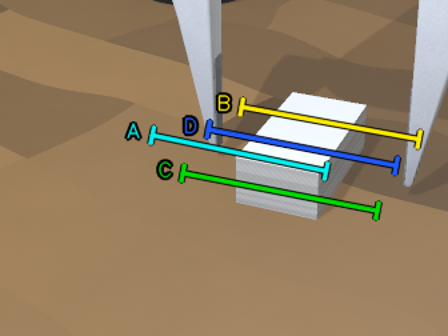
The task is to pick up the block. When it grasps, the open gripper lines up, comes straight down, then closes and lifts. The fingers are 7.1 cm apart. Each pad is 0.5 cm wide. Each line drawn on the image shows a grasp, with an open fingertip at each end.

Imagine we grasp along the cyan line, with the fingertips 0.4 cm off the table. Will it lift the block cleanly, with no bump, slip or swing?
No
